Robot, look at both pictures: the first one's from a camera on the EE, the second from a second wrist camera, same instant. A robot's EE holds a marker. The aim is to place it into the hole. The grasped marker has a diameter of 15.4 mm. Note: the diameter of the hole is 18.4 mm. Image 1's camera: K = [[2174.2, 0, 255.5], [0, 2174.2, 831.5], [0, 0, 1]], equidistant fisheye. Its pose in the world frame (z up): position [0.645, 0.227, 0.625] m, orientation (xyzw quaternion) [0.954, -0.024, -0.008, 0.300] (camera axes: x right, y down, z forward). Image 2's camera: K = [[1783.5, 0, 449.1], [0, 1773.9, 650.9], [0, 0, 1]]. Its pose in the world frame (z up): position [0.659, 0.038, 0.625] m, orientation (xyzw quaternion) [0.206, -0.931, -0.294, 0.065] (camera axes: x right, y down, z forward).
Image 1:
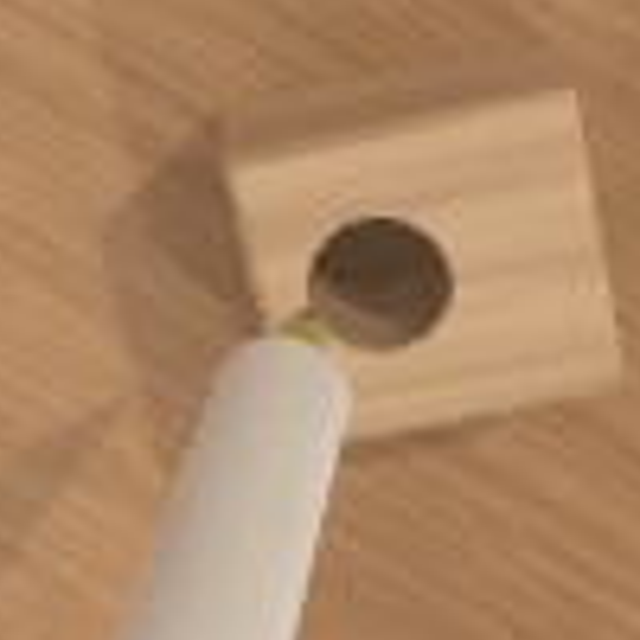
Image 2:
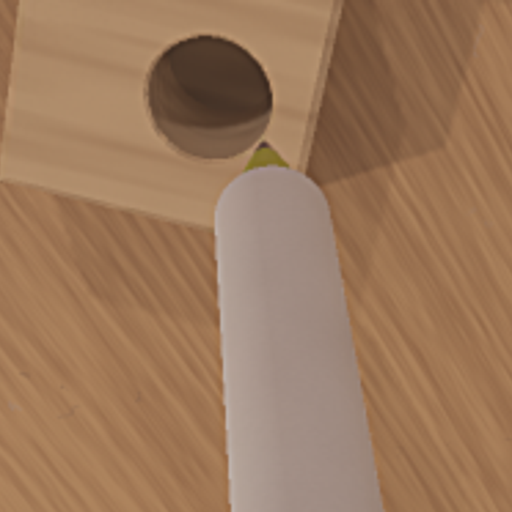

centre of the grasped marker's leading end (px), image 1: (307, 312)
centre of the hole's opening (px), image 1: (379, 286)
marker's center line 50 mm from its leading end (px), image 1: (252, 492)
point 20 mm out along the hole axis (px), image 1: (387, 345)
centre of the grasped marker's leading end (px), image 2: (263, 145)
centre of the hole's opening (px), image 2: (210, 100)
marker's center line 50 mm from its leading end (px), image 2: (282, 302)
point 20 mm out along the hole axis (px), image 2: (193, 146)
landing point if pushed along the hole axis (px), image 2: (268, 126)
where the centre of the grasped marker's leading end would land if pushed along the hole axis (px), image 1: (306, 289)

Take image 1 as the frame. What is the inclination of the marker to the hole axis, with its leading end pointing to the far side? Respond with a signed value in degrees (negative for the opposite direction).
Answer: 0.0

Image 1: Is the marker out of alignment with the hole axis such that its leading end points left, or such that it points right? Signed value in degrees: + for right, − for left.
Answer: 7.8

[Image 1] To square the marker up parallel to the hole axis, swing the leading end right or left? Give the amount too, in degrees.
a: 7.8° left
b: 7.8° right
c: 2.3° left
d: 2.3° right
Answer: a
